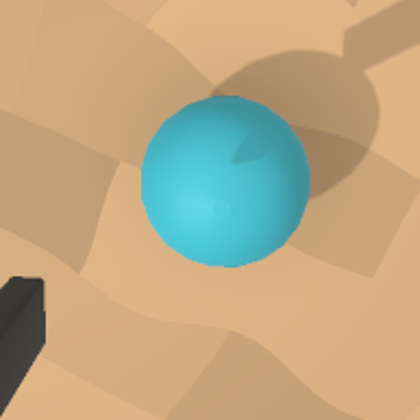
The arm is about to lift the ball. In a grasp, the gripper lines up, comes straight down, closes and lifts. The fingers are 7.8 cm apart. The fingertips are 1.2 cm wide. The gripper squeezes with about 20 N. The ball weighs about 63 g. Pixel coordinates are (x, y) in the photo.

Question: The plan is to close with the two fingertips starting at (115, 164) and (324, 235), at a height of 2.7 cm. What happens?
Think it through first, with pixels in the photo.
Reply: Way in: clear.
The fingers overlap it by 3.1 cm from their tips.
Width at the pads: 5.7 cm
Once gripped, the pads press on it head-on.
Weight: about 63 g
Center of mass: (225, 179), 0.8 cm horizontally from the middle of where it's gripped
The pads can hold that.
Answer: It's held firmly, and lifts cleanly.
